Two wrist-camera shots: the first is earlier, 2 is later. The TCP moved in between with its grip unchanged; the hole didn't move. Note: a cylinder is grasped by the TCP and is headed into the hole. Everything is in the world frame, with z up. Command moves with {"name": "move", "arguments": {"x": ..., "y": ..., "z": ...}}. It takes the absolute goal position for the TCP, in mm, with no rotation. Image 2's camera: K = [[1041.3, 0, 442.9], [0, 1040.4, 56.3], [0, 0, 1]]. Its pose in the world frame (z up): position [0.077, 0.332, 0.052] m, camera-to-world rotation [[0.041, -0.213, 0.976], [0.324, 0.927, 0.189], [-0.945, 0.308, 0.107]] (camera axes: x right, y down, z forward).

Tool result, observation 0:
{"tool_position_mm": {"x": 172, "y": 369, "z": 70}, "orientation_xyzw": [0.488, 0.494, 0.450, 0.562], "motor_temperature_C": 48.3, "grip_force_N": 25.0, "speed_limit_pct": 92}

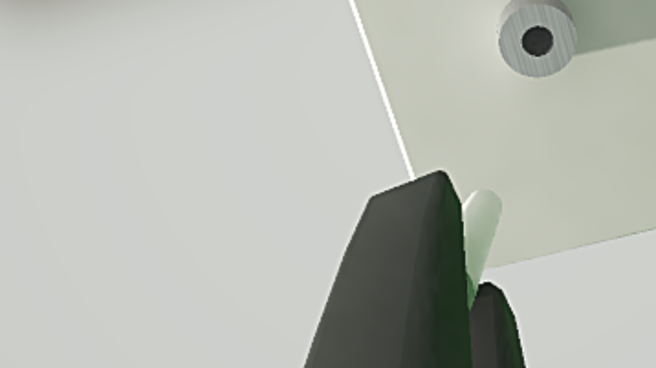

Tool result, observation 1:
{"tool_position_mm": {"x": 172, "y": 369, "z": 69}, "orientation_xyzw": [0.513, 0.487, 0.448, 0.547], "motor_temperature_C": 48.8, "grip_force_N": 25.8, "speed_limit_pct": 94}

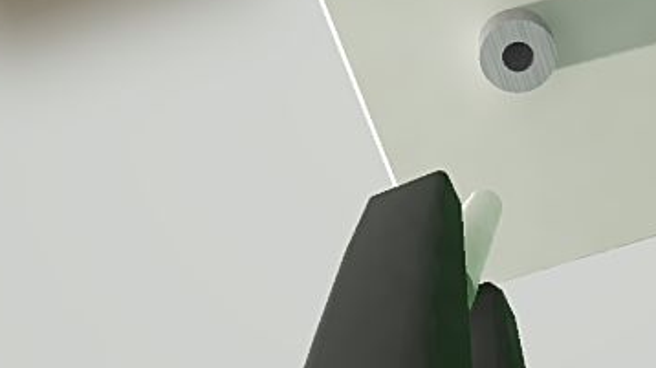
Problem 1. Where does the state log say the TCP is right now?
{"x": 172, "y": 369, "z": 69}
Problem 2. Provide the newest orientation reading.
[0.513, 0.487, 0.448, 0.547]
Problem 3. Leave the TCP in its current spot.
{"name": "move", "arguments": {"x": 172, "y": 369, "z": 69}}
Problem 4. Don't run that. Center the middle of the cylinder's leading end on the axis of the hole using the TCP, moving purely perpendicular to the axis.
{"name": "move", "arguments": {"x": 172, "y": 368, "z": 59}}
